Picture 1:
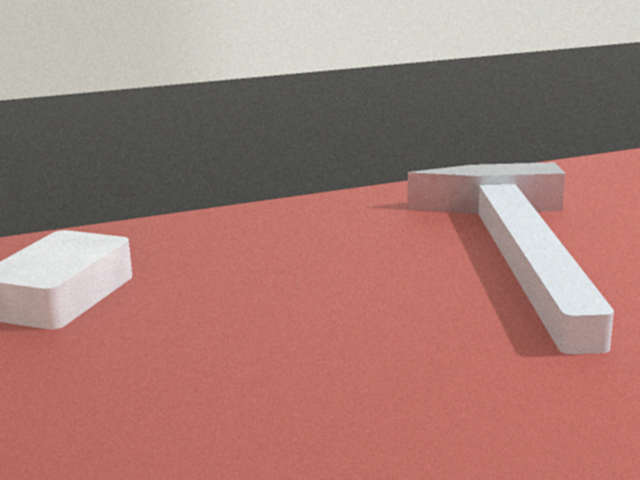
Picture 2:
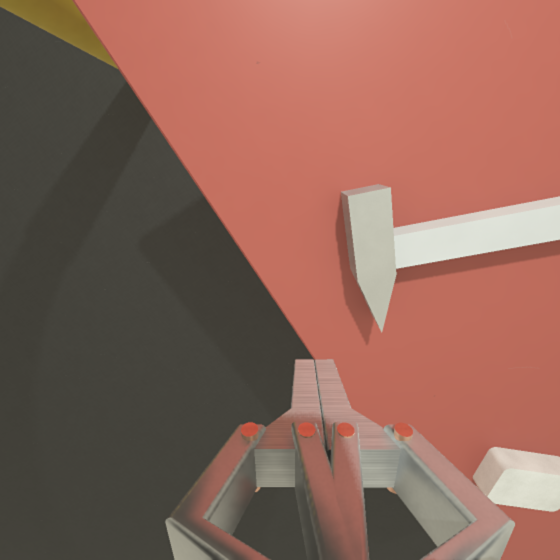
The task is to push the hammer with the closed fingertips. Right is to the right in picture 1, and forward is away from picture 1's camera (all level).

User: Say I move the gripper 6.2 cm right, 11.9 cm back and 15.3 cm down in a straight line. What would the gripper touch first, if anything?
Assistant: Nothing
